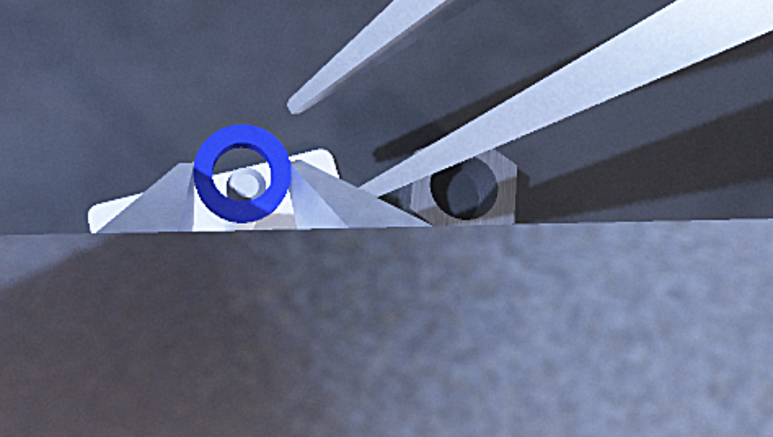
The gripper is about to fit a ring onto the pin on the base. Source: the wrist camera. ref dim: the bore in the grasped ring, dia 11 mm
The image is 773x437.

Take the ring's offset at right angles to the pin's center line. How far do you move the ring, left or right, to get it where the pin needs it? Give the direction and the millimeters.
1 mm right
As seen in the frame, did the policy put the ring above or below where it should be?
Above
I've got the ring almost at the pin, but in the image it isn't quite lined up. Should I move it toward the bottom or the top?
bottom
